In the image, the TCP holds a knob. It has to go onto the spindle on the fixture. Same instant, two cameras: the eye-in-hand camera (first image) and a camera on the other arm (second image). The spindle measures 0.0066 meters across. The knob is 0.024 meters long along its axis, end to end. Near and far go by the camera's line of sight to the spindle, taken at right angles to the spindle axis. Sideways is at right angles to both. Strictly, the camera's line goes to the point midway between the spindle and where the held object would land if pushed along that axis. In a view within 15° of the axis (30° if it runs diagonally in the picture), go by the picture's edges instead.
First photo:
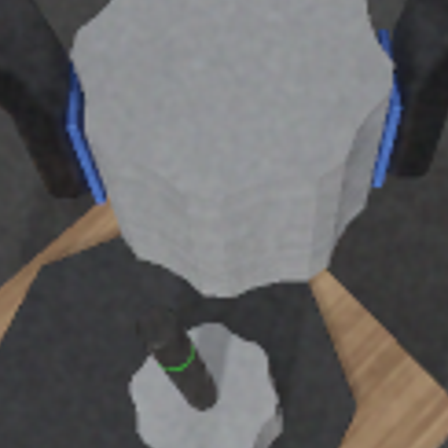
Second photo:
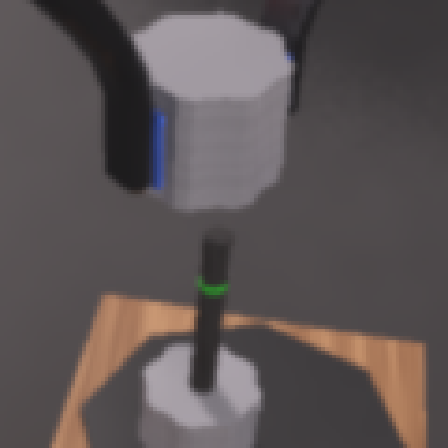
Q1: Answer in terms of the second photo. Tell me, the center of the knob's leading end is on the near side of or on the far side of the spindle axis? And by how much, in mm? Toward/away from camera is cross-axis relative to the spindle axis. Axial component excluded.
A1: near side, 16.2 mm
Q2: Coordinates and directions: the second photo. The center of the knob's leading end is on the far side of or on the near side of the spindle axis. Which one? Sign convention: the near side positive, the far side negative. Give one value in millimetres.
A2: 16.2
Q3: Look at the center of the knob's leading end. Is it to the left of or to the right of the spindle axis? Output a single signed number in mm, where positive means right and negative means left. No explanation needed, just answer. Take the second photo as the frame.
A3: -4.9
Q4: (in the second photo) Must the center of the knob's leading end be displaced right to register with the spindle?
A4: yes
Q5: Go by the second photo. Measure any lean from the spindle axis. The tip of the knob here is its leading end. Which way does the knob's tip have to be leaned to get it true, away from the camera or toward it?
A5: Toward
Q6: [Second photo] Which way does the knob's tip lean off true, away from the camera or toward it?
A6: Away
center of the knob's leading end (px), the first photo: (238, 179)
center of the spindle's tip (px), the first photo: (157, 325)
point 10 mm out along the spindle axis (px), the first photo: (143, 303)
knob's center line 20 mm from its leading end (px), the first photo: (231, 80)
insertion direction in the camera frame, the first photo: [0.12, 0.21, 0.97]
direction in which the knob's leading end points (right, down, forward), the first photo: [0.05, 0.24, 0.97]
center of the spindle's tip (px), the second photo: (218, 233)
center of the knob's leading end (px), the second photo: (201, 162)
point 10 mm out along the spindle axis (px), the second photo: (222, 196)
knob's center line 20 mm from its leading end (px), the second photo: (207, 72)
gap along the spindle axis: 28.8 mm
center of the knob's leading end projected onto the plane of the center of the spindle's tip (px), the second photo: (190, 279)
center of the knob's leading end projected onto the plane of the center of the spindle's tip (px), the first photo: (257, 267)
